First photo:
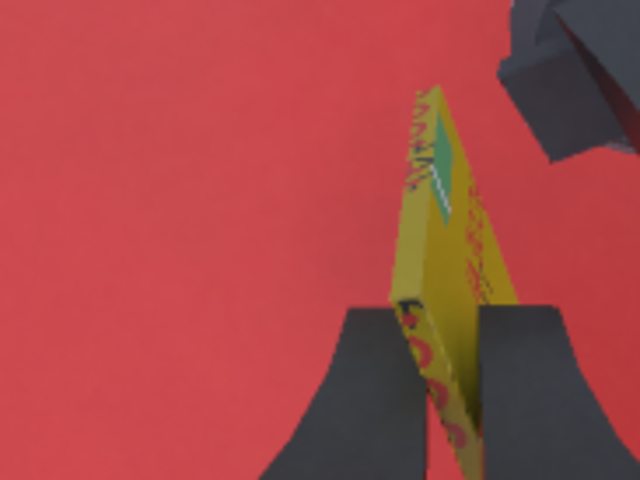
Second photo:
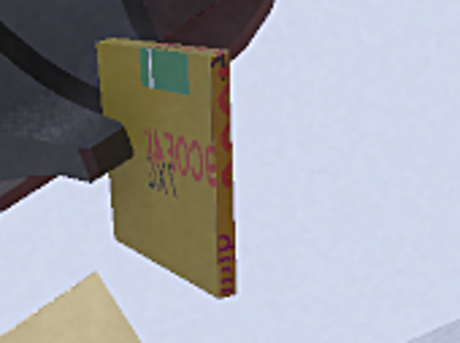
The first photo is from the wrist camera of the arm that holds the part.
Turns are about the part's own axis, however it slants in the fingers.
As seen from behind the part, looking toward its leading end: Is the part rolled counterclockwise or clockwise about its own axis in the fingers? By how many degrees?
counterclockwise, 17.8°
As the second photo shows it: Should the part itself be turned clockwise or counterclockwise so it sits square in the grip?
counterclockwise
